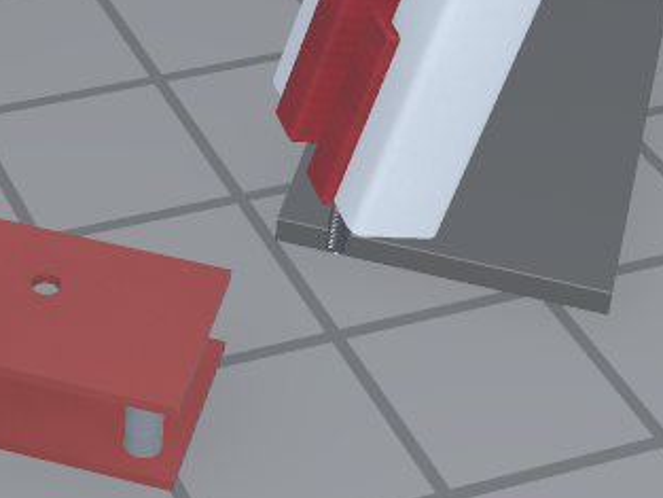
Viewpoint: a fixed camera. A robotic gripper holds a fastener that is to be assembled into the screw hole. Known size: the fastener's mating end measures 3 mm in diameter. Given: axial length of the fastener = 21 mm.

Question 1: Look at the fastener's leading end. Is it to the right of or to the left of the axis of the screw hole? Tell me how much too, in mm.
right, 38.2 mm
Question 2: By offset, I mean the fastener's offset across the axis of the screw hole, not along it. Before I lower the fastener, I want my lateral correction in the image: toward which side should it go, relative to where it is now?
The left.
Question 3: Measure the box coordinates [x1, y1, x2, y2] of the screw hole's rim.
[30, 274, 61, 294]
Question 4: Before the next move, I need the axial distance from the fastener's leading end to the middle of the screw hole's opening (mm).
11.6 mm
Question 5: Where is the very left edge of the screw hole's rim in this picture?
(30, 282)
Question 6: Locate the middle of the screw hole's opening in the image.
(46, 284)
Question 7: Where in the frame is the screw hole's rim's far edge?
(47, 274)
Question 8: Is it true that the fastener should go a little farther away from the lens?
Yes
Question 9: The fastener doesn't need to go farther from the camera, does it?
Yes, it does.
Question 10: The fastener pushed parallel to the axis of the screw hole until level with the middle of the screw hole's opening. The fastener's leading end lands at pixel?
(328, 314)
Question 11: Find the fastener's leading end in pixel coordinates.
(336, 247)
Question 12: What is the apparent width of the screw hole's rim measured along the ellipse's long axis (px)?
31 px
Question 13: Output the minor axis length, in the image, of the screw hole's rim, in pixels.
20 px
